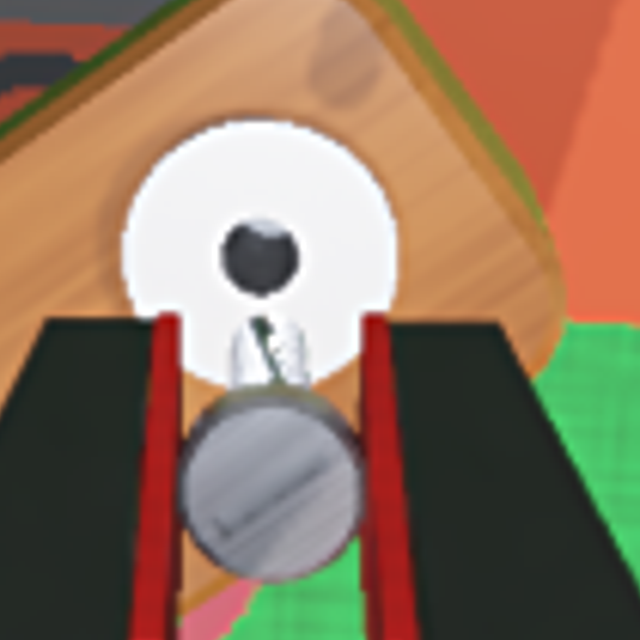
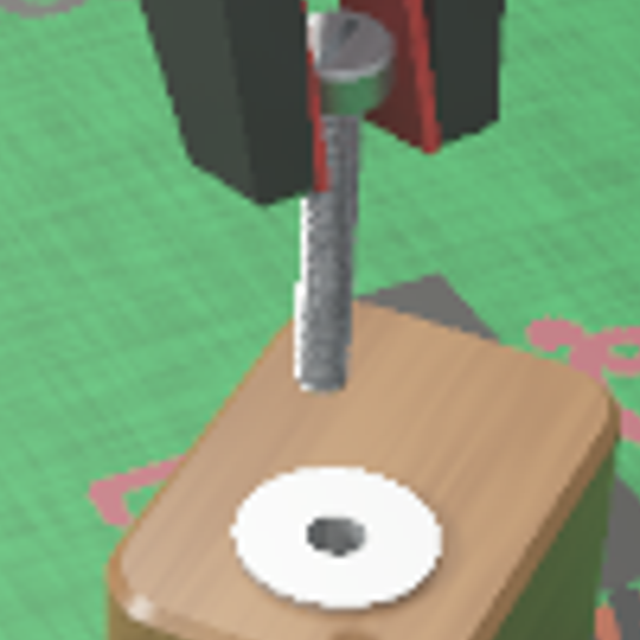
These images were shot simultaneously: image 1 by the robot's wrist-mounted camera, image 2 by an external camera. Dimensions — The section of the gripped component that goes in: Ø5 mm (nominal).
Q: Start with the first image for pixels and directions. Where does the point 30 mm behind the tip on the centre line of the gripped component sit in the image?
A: [270, 451]
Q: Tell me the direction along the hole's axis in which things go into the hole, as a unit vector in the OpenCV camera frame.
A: [0.11, -0.15, 0.98]
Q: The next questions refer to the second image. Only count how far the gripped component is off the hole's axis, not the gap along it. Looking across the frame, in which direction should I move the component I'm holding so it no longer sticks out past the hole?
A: To the right.
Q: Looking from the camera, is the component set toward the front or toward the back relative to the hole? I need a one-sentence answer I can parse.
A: It is set toward the back.
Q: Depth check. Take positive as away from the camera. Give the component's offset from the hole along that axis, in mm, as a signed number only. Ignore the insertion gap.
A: +1.2
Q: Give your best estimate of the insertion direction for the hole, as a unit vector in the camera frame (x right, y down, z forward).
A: [0.05, 0.78, 0.62]
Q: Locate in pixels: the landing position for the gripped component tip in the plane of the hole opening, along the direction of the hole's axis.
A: [312, 524]
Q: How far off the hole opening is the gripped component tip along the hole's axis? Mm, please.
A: 18.3 mm
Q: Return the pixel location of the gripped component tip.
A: [321, 377]
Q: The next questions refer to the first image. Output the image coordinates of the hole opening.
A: [259, 257]
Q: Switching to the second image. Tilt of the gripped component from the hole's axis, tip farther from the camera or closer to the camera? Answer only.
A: farther
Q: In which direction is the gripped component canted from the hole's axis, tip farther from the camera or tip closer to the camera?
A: farther
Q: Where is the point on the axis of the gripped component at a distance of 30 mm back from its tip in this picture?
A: [334, 125]
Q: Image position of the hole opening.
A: [337, 535]
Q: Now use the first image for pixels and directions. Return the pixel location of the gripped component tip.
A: [268, 348]
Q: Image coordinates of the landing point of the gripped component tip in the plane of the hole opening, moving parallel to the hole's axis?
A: [278, 289]
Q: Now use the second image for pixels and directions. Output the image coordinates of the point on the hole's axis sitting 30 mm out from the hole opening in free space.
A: [354, 287]
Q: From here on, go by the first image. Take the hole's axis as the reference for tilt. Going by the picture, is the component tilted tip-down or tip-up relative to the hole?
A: tip-down
